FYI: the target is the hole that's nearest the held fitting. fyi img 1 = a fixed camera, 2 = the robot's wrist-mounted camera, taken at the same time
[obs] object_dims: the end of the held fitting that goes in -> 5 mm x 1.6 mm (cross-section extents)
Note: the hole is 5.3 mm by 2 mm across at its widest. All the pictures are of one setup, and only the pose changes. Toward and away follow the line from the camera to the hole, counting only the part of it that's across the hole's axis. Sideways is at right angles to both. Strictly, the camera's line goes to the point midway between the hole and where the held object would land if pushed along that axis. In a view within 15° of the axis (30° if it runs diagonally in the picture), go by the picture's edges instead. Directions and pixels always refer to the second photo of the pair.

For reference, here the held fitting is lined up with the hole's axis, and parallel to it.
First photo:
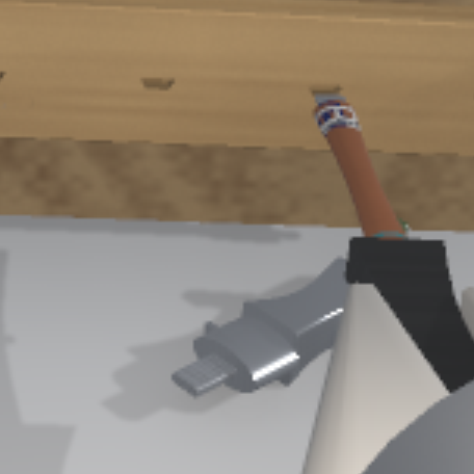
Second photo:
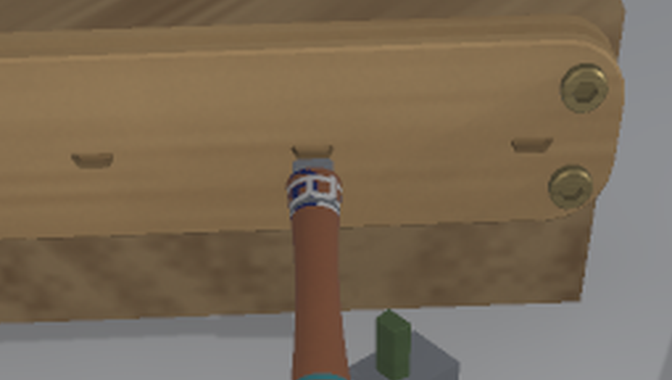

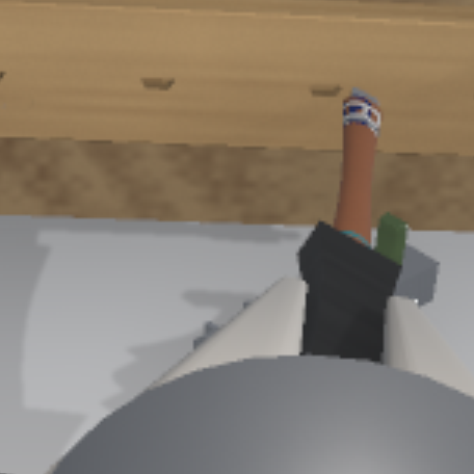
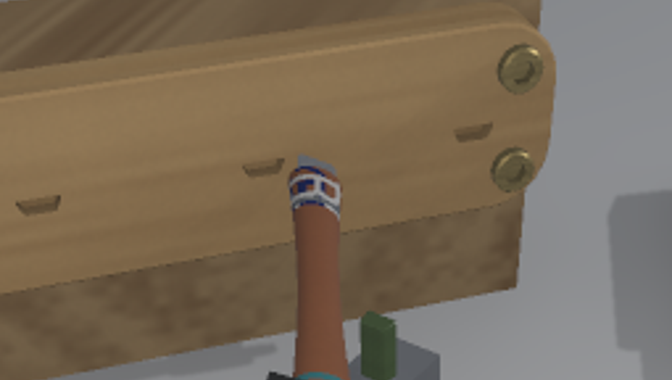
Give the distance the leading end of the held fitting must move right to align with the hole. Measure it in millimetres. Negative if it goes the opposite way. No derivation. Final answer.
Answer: -5.7
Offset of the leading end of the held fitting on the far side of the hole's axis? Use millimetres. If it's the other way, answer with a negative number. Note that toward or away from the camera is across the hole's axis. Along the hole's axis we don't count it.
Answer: 2.6
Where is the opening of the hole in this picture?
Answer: [263, 168]
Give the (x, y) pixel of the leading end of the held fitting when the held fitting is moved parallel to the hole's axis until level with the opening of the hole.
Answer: [313, 161]

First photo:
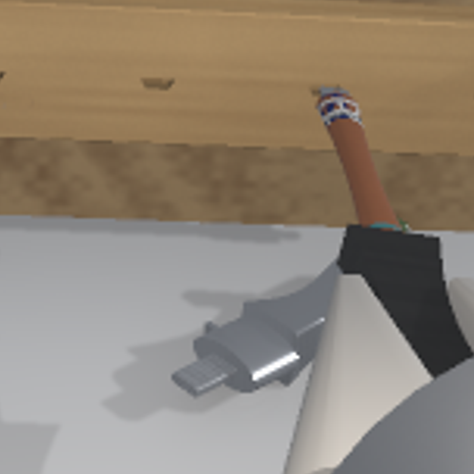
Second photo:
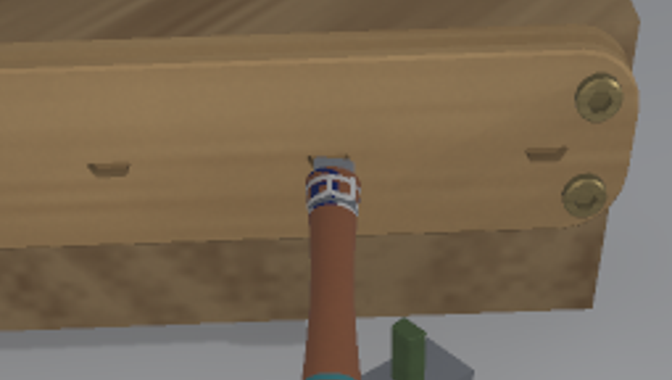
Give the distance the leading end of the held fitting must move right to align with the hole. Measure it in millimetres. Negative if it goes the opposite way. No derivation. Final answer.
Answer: -0.6
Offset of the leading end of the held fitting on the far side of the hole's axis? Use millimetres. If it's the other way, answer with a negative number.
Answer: -1.1
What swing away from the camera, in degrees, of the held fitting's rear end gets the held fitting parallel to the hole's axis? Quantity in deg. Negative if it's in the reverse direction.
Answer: 0
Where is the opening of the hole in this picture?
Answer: [328, 162]
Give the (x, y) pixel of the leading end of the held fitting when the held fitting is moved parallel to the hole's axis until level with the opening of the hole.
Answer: [332, 154]

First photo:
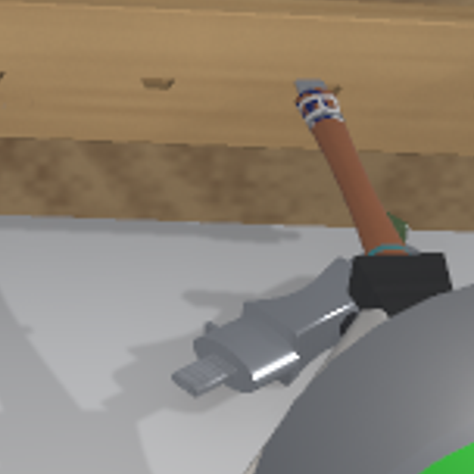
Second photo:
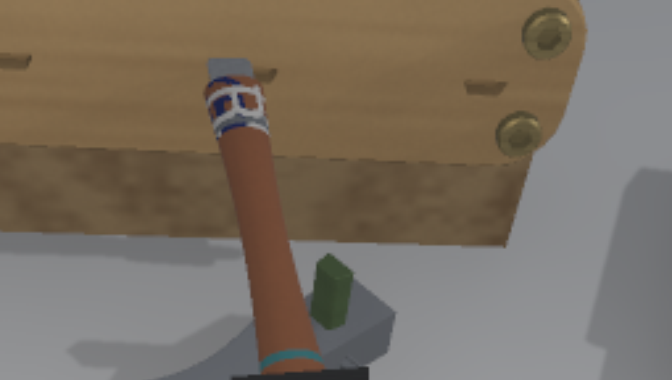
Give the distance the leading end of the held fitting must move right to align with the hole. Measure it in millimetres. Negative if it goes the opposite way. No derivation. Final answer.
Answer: 2.9
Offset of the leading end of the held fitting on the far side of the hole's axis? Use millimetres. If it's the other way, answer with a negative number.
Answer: -2.0
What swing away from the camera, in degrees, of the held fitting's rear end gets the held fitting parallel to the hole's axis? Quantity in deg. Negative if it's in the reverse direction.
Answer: -8
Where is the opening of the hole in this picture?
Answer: [254, 75]
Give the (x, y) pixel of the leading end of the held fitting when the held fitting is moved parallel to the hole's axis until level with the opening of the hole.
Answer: [227, 61]

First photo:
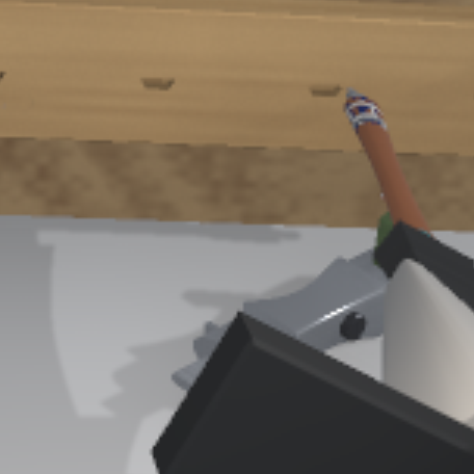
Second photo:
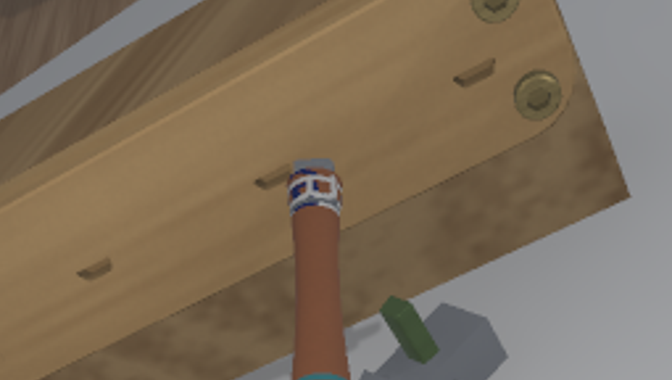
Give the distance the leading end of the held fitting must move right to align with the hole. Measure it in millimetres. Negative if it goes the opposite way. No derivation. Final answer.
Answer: -4.8
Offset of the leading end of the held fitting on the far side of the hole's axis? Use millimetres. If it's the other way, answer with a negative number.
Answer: -2.2
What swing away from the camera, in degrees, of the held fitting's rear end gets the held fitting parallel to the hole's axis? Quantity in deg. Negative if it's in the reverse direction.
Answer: -1
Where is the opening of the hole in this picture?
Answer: [275, 178]
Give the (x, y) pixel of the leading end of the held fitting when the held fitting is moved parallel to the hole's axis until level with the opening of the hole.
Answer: [313, 162]

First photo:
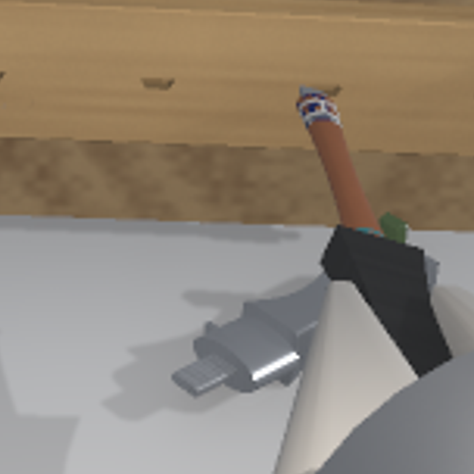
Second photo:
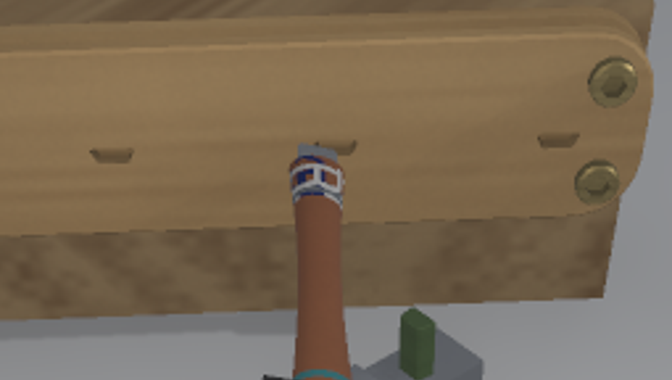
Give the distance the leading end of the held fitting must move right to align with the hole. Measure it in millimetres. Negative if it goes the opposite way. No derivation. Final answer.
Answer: 2.5
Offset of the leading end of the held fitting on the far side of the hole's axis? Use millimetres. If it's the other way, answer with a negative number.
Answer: -0.1
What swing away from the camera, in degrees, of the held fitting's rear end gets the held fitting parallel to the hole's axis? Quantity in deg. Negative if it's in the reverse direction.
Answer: -1
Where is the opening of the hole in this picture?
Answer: [336, 148]
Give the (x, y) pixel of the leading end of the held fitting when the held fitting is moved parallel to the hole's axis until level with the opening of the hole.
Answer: [316, 148]
